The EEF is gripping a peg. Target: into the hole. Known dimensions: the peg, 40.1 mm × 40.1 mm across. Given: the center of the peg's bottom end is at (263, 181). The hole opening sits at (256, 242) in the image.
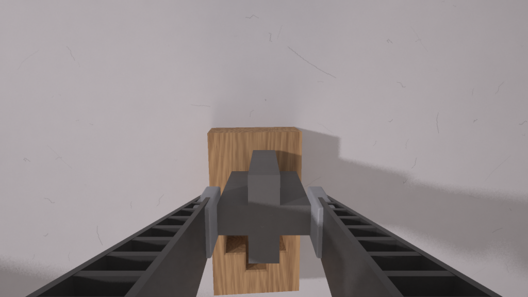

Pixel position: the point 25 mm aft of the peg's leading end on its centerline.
(263, 194)
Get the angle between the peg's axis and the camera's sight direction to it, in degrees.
16
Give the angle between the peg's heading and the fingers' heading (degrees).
0
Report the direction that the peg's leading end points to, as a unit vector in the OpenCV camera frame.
[0.00, -0.17, 0.99]
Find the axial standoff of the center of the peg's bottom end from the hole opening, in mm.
3
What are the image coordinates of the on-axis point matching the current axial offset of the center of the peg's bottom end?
(256, 245)
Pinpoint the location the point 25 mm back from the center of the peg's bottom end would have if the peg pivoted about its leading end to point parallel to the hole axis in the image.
(267, 195)
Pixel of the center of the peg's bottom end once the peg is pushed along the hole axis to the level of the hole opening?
(263, 180)
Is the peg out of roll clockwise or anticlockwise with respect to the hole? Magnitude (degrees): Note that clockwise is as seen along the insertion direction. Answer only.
0°
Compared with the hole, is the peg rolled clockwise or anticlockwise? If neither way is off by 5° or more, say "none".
none
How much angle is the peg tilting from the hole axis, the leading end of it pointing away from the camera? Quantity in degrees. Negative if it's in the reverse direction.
2
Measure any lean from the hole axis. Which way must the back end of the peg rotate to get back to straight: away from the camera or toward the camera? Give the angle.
Away from the camera, 2°
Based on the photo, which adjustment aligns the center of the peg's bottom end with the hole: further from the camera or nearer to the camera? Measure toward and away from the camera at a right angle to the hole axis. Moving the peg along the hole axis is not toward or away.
further
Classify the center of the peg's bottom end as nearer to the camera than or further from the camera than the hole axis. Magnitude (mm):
42 mm nearer
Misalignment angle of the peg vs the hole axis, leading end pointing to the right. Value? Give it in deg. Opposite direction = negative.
4
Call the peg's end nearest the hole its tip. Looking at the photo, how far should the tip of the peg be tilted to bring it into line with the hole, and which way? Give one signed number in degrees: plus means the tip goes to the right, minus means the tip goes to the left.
-4°
